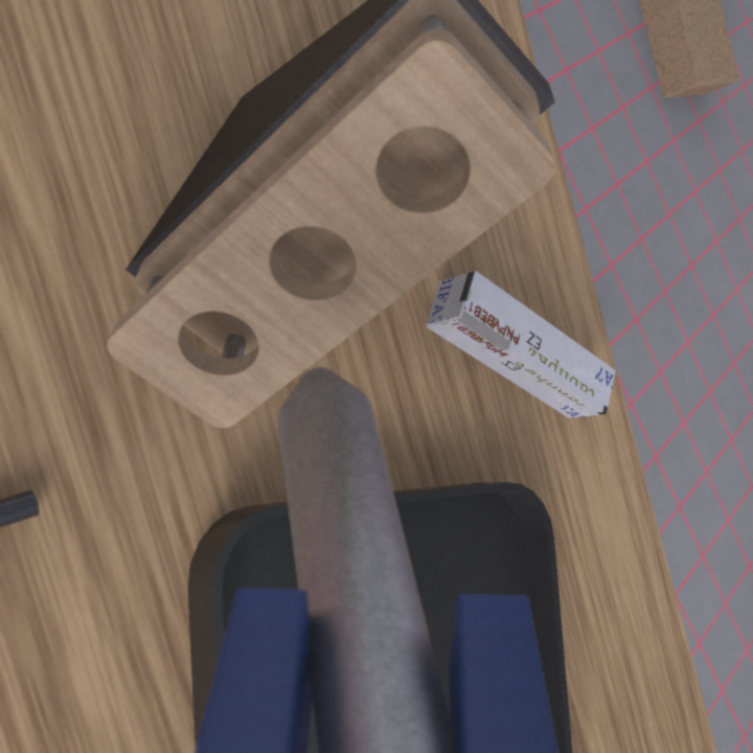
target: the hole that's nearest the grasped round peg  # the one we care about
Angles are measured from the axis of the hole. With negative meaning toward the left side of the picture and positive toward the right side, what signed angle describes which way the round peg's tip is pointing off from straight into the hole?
-11.4°
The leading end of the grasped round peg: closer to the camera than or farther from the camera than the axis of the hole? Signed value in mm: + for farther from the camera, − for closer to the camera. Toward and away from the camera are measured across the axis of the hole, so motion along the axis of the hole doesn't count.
8
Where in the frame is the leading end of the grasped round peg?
(318, 381)
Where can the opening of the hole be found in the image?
(312, 264)
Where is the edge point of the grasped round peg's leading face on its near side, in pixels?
(320, 367)
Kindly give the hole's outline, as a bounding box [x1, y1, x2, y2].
[269, 226, 355, 300]
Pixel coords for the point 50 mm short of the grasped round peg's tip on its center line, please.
(362, 615)
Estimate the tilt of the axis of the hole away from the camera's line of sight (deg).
33.0°
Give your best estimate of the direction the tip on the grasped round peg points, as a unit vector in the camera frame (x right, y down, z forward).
[-0.17, -0.63, 0.75]
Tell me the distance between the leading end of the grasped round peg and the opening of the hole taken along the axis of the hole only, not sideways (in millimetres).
25 mm
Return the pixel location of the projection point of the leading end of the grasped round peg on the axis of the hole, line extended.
(300, 341)
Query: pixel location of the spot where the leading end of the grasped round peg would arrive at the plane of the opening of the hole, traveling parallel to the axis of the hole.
(328, 302)
